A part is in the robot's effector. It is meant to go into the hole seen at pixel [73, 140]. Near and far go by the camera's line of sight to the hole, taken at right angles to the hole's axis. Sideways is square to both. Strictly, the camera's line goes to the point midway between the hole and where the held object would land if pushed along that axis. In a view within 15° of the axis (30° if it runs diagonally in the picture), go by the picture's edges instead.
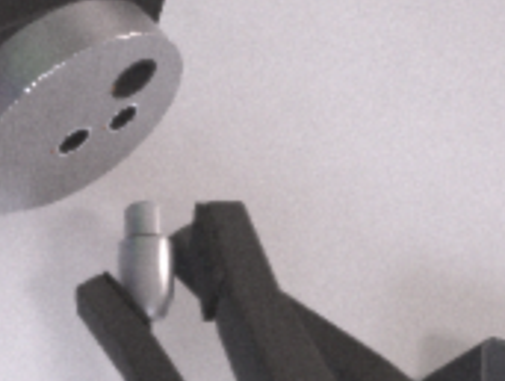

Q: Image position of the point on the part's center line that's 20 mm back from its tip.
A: (145, 262)

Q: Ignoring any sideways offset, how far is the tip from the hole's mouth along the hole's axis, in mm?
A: 44.0 mm

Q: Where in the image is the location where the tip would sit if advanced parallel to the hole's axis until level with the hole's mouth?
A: (73, 114)

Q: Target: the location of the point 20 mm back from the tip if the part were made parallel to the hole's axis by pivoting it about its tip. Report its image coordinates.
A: (178, 251)

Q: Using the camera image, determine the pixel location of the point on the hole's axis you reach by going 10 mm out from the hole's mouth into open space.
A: (88, 159)

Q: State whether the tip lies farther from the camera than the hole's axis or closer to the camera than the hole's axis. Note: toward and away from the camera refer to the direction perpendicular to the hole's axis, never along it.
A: Closer
